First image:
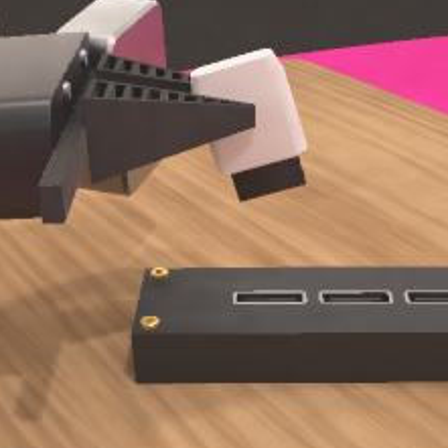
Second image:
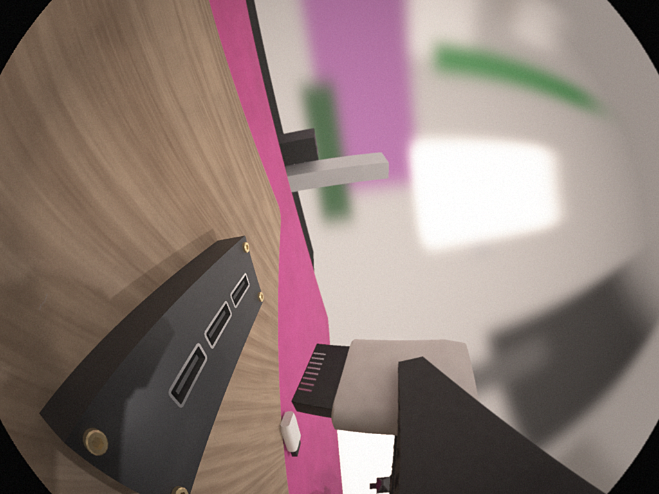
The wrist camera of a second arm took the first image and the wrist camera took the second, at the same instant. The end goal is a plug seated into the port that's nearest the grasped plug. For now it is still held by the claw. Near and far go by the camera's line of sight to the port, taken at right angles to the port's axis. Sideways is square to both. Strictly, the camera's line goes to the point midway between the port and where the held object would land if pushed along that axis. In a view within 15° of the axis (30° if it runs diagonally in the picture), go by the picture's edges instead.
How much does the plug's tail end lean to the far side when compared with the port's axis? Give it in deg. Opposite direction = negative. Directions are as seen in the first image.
-1.2
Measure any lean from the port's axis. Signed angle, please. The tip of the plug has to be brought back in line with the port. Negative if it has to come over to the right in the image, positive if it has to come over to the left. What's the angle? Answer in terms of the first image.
15.4°
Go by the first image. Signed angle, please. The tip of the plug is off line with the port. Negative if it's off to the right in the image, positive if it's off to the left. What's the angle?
-15.4°
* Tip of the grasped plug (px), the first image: (272, 190)
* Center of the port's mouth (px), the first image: (269, 297)
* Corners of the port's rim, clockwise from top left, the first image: (236, 293), (302, 292), (303, 302), (236, 302)
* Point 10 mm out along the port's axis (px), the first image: (269, 270)
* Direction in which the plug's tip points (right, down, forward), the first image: [0.32, 0.79, 0.53]
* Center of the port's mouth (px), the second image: (189, 373)
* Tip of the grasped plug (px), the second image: (306, 375)
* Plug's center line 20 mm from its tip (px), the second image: (380, 383)
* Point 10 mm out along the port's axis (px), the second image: (214, 376)
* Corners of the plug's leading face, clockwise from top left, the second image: (316, 342), (319, 354), (295, 411), (290, 401)
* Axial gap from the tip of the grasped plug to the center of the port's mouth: 38.7 mm
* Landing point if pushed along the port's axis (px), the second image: (192, 372)
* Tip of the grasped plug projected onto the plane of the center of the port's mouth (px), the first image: (273, 298)
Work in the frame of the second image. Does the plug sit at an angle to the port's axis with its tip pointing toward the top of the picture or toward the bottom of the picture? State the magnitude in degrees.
12.6 deg up
